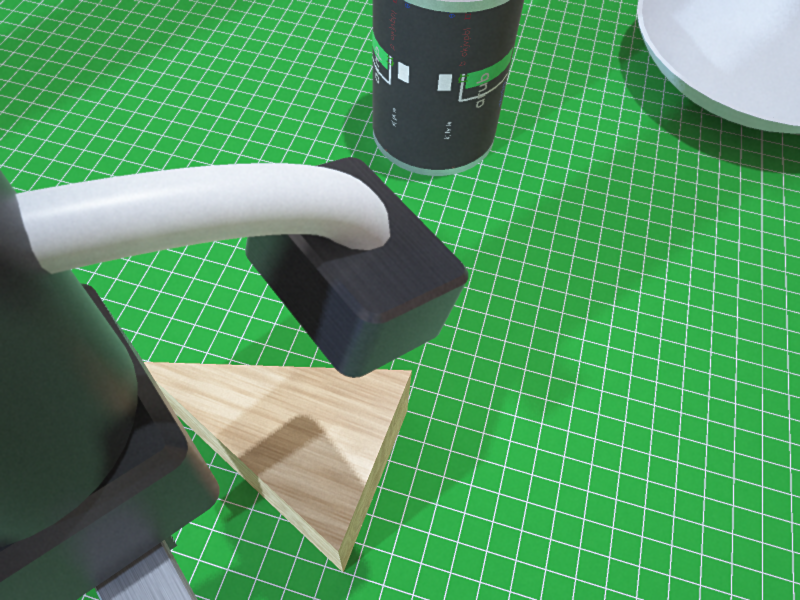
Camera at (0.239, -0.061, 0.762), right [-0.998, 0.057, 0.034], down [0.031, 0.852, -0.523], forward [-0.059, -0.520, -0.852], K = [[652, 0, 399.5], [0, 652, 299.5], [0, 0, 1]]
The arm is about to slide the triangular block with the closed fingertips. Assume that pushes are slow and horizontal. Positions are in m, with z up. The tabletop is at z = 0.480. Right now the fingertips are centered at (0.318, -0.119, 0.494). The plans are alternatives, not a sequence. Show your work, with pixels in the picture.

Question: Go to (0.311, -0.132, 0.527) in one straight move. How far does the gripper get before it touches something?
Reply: Path of the gripper's tip: (166, 540) to (166, 482)
Height above the table: 0.014 m to 0.047 m
Nothing is in the way.
Answer: All the way

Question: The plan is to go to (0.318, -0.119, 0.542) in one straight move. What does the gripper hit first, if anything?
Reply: Path of the gripper's tip: (166, 540) to (126, 510)
Height above the table: 0.014 m to 0.062 m
Nothing is in the way.
Answer: Nothing

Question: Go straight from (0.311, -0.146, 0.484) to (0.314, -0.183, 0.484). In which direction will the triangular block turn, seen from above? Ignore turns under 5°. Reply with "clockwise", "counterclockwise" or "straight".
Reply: Center of mass: (299, 441)
Path: (198, 476) to (198, 397)
Looking along the push, its line passes 0.044 m left of the center of mass.
Pushing on the left turns it clockwise.
Answer: clockwise

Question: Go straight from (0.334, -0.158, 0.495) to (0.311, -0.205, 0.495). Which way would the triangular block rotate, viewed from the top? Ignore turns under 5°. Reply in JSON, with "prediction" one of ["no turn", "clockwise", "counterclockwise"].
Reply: Center of mass: (299, 441)
Path: (138, 445) to (204, 343)
Looking along the push, its line passes 0.062 m left of the center of mass.
Pushing on the left turns it clockwise.
Answer: {"prediction": "clockwise"}

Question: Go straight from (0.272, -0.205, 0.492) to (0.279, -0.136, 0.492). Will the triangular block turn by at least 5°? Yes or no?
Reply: Center of mass: (299, 441)
Path: (291, 342) to (269, 493)
Looking along the push, its line passes 0.011 m right of the center of mass.
Pushing on the right turns it counterclockwise.
Answer: Yes

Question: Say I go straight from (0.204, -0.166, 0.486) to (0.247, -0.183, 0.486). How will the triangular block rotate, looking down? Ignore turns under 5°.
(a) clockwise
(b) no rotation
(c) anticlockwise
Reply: Center of mass: (299, 441)
Path: (443, 421) to (347, 388)
Looking along the push, its line passes 0.035 m right of the center of mass.
Pushing on the right turns it counterclockwise.
Answer: c

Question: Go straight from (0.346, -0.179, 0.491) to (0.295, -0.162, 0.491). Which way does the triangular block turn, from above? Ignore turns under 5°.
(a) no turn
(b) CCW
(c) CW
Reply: Center of mass: (299, 441)
Path: (120, 402) to (235, 433)
The line of the push goes through the center of mass.
The fingertip meets that side 64° from head-on, so it slides along it, and the force ends up left of the center of mass.
That turns it clockwise.
Answer: c
